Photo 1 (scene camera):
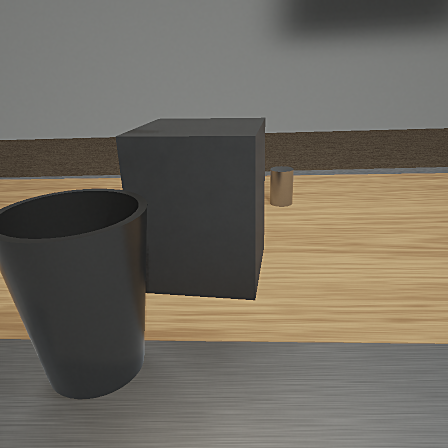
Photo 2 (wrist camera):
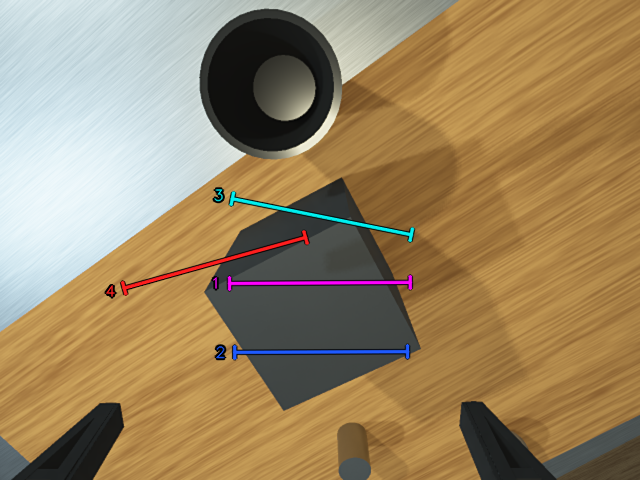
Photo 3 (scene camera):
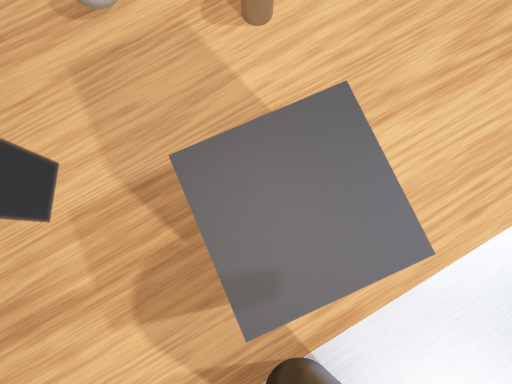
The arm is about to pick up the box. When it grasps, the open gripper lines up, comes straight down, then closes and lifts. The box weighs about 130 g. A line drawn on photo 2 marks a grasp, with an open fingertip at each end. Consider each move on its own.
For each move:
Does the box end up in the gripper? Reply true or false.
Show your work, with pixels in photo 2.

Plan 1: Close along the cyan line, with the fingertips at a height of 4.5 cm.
Open fingertips: (232, 198) and (411, 234)
Way in: clear.
The fingers overlap it by 5.0 cm from their tips.
They meet a corner or a slope.
That's too steep for friction to hold.
Answer: false

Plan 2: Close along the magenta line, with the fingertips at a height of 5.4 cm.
Open fingertips: (229, 283) and (410, 282)
Way in: clear.
The fingers overlap it by 4.1 cm from their tips.
Width at the pads: 8.6 cm
Once gripped, the pads press on it about 25° from head-on.
Weight: about 130 g
Center of mass: (316, 280), 0.3 cm horizontally from the middle of where it's gripped
The pads can hold that.
Answer: true
